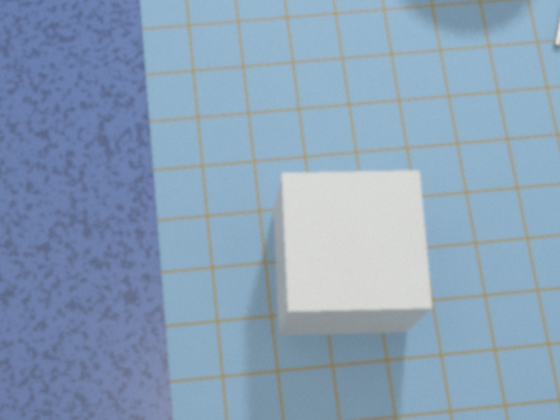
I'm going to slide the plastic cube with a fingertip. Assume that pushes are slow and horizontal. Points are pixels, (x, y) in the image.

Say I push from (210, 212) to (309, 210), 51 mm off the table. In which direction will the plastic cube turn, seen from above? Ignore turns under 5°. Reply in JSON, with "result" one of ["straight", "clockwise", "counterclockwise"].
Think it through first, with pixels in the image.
In the image, it goes mostly right.
The center of mass is at (346, 255). Projected to the push's height, it's at (351, 246).
The push's line passes above the center of mass.
Pushing right, above the center of mass, turns it clockwise.
Answer: {"result": "clockwise"}
